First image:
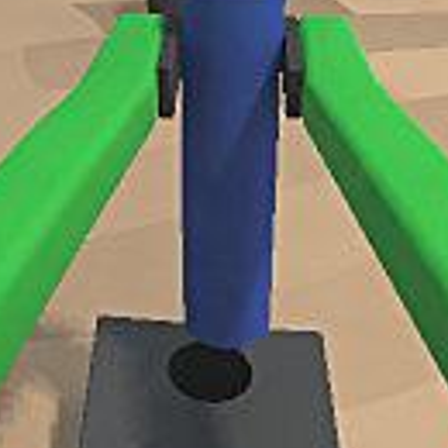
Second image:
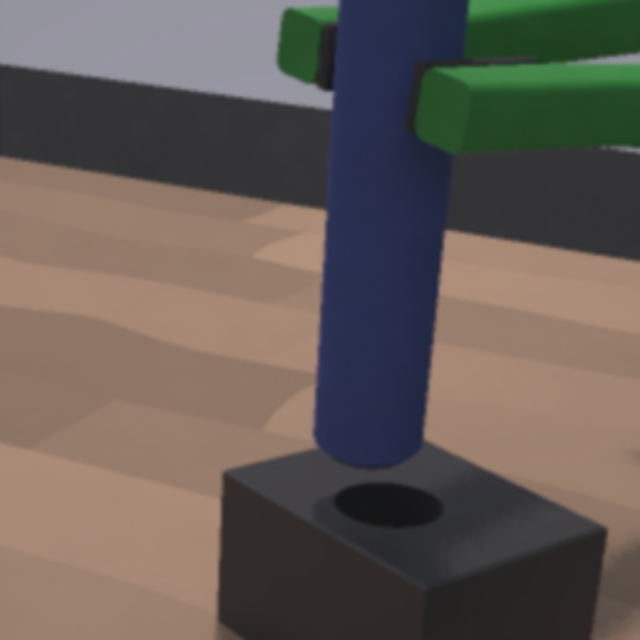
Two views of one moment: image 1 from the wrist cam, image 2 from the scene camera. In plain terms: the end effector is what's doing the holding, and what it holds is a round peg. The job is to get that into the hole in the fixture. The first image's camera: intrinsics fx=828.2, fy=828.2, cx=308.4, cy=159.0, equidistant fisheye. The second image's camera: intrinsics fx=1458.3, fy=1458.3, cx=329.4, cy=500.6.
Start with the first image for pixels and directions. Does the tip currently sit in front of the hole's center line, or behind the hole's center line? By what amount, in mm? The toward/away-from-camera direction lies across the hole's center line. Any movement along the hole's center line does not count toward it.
Behind, 4 mm

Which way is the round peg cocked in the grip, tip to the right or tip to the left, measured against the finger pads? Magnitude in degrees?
Left, 1°

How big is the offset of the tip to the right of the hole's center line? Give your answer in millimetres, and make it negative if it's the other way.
2

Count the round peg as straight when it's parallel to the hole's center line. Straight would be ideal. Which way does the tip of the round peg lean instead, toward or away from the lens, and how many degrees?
Toward the lens, 5°

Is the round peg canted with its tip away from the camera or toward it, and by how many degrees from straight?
Tip toward the camera, 5°

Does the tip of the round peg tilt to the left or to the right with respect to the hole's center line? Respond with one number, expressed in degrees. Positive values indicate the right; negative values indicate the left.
6
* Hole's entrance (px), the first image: (210, 370)
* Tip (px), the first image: (227, 327)
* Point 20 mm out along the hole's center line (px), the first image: (219, 299)
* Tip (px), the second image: (367, 447)
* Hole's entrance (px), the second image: (388, 504)
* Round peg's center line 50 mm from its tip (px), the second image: (392, 137)
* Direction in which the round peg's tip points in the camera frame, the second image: [-0.06, 0.85, 0.52]
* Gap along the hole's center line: 10 mm
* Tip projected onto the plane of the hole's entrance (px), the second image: (362, 502)
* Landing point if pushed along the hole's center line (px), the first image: (222, 360)
